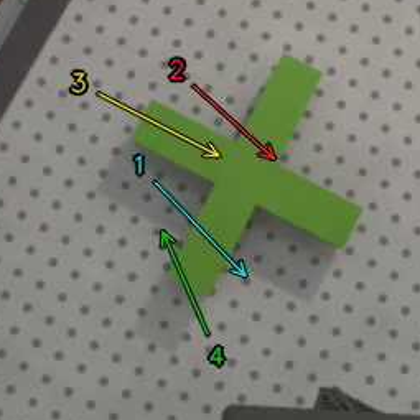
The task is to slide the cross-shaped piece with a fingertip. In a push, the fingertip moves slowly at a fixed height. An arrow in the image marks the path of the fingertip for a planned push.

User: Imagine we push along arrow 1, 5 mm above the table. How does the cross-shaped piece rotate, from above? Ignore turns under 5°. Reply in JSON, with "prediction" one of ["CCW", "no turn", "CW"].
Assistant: {"prediction": "CCW"}
